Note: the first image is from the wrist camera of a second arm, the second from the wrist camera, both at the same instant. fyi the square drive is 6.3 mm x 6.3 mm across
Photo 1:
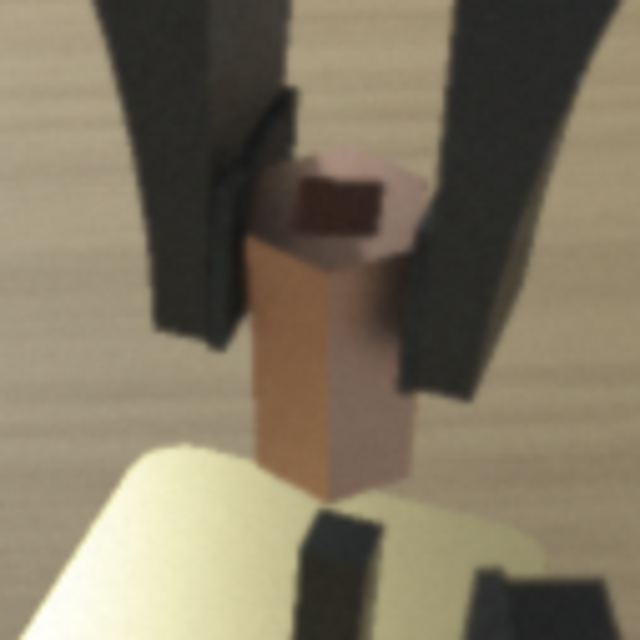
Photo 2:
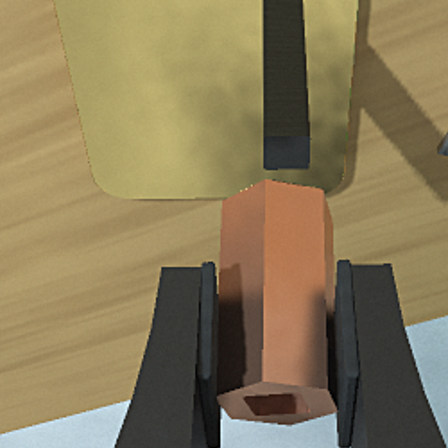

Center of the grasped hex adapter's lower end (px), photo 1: (336, 441)
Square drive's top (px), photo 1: (342, 536)
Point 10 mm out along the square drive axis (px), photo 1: (351, 448)
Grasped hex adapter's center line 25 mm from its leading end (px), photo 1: (337, 221)
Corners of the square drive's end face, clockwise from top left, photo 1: (318, 506), (387, 523), (366, 567), (296, 549)
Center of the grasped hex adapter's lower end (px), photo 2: (278, 209)
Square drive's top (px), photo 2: (286, 153)
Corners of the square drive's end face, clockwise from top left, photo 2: (263, 136), (310, 136), (309, 169), (263, 169)
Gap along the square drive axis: 10.3 mm
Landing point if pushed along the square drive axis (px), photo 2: (277, 153)
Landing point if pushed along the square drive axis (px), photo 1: (328, 532)
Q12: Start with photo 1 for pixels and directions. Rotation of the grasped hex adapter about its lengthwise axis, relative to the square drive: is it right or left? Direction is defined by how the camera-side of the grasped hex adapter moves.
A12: Right
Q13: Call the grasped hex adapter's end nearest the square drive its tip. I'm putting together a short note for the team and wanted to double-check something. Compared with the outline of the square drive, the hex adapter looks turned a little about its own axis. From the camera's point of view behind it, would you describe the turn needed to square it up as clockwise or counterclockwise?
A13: Clockwise
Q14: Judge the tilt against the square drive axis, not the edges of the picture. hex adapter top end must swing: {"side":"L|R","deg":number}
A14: {"side":"R","deg":3}
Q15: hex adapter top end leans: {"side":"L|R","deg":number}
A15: {"side":"L","deg":3}
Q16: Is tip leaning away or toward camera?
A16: away
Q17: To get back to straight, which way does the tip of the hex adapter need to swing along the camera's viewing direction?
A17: Toward the camera
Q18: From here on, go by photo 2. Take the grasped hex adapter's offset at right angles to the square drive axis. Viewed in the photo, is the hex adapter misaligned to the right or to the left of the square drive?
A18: Left
